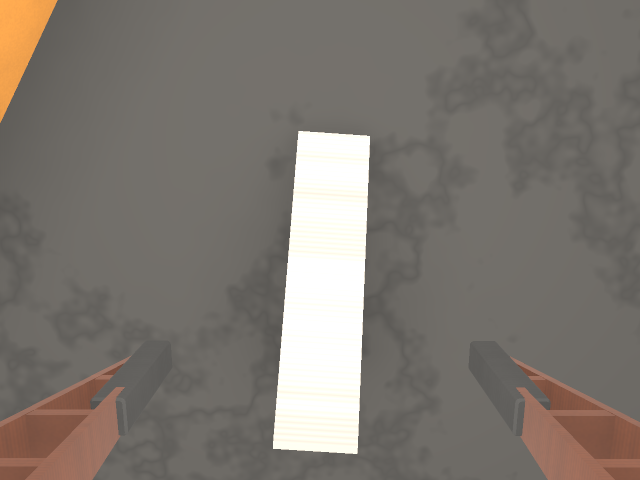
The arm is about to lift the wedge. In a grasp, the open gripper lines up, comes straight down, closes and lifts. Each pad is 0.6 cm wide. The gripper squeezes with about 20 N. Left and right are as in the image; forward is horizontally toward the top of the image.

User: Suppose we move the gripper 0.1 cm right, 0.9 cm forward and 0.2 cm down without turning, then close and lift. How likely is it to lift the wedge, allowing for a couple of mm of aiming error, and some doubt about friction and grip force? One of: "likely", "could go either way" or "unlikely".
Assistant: unlikely

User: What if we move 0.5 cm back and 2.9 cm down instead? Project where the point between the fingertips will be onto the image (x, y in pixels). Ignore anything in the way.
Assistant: [320, 331]

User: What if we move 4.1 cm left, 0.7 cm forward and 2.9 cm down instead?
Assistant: [201, 297]

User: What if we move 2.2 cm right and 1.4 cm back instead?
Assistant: [395, 401]

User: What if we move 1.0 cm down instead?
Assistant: [320, 340]

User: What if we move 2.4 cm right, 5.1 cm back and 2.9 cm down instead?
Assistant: [385, 452]
